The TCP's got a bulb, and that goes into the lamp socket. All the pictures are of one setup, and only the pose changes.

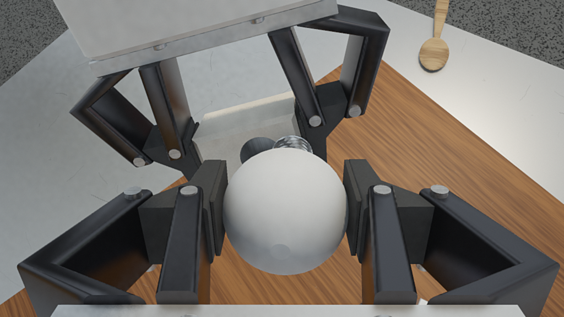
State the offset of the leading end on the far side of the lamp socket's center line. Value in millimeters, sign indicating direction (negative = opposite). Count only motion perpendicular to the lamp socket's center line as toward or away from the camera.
-2.5

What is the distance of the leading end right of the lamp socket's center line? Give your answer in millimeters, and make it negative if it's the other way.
12.3

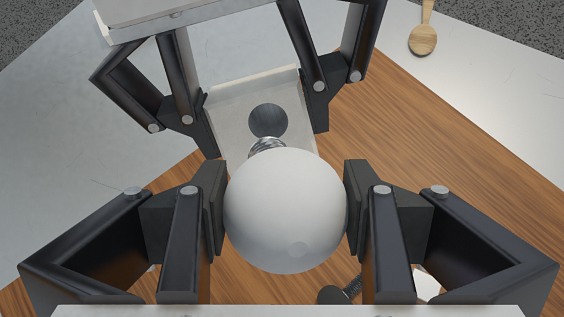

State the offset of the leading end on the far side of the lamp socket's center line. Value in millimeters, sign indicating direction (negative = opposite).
6.9

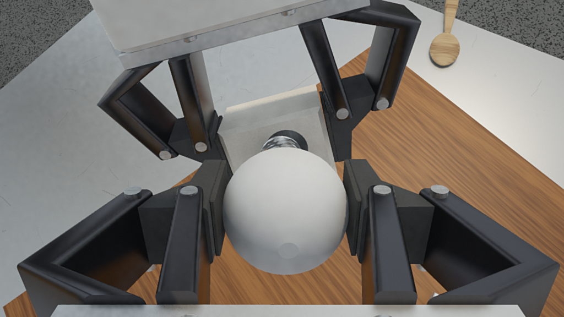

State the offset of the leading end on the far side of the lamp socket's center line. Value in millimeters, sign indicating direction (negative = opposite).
0.9

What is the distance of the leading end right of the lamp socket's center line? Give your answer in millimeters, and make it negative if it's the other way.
-2.3
